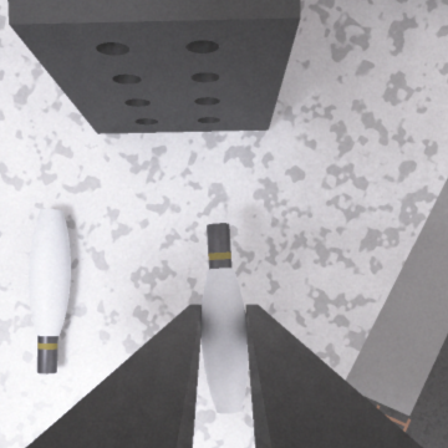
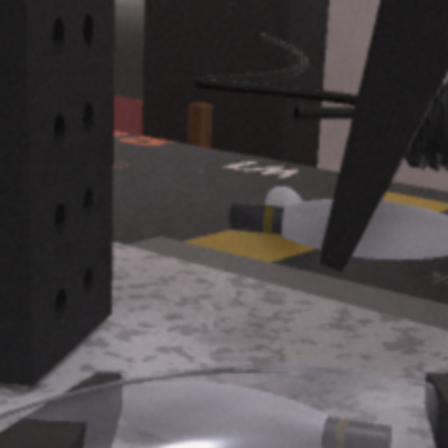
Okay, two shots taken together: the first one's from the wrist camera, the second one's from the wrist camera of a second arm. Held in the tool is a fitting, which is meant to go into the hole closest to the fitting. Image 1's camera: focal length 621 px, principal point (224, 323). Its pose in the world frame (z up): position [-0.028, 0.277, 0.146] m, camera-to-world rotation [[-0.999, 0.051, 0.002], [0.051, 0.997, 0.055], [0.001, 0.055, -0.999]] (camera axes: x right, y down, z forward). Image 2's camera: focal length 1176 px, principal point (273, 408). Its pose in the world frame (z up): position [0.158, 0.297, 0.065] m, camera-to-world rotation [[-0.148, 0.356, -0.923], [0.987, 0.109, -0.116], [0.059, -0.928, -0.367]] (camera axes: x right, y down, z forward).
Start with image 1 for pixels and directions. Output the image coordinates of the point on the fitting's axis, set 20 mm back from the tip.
(223, 326)
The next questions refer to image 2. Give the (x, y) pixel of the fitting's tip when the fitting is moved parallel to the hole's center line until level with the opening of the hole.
(91, 202)
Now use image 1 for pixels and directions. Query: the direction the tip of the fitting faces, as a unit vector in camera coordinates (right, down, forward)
[-0.06, -1.00, -0.06]
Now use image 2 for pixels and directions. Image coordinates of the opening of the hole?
(88, 202)
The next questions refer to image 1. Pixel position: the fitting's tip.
(217, 224)
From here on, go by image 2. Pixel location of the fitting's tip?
(231, 216)
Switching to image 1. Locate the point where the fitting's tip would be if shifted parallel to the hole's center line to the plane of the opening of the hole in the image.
(215, 101)
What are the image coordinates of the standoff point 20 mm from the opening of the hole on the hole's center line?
(209, 206)
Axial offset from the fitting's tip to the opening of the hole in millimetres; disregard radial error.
23.5 mm
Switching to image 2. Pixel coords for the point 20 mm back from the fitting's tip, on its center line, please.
(354, 227)
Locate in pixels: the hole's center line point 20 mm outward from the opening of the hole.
(208, 213)
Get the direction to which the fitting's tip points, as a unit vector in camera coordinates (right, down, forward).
[-0.99, -0.11, 0.11]
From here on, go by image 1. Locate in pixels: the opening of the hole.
(207, 101)
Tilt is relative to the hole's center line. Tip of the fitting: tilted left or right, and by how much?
Left by 2.1°
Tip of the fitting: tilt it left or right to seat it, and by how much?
Right by 2.1°
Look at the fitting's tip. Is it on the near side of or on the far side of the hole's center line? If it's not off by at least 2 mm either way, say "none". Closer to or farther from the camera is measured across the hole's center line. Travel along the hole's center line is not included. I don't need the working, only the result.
none
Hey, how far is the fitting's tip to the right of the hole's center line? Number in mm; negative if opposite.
+1.5
